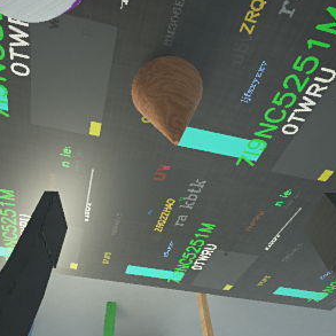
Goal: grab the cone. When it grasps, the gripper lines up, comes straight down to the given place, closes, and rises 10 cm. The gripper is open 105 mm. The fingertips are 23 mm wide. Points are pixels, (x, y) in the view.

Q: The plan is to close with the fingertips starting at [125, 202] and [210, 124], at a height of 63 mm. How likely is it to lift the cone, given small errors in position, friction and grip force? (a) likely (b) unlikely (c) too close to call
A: b
